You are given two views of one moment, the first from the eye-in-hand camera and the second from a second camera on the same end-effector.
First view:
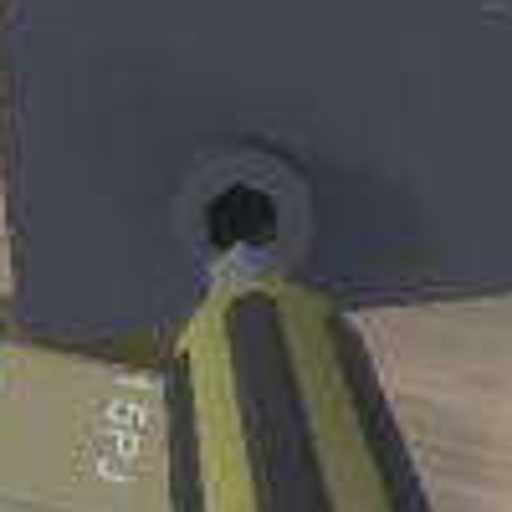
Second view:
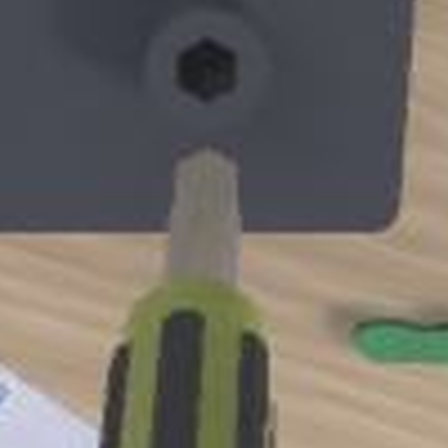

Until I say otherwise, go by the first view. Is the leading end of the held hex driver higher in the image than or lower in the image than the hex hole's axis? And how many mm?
Higher, 1.8 mm
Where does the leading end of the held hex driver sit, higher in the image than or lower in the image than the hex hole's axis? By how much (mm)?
Higher, 1.8 mm
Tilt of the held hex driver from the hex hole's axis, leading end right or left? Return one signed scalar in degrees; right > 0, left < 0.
-2
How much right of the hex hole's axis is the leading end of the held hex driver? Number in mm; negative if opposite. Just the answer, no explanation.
0.0
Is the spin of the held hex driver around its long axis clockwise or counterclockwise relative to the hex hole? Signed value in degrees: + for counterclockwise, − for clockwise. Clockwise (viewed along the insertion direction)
0
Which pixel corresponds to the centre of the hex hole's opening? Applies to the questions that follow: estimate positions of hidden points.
(242, 221)
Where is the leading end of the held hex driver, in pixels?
(245, 282)
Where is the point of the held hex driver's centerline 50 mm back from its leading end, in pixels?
(280, 435)
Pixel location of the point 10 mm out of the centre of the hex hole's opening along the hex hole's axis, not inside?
(243, 248)
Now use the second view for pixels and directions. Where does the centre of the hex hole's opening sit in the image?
(206, 70)
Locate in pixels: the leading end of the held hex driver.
(207, 178)
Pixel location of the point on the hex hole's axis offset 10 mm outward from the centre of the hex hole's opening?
(207, 102)
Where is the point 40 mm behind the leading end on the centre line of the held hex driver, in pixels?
(193, 378)
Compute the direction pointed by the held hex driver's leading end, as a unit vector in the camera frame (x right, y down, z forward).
[0.06, -0.66, 0.75]
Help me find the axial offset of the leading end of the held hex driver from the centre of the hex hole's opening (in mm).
27.5 mm
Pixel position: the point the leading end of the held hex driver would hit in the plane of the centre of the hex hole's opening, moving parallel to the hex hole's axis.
(204, 85)
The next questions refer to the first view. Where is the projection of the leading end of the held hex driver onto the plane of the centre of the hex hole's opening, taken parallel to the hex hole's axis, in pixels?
(242, 204)
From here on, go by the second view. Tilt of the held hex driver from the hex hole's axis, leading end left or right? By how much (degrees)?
Right, 3°
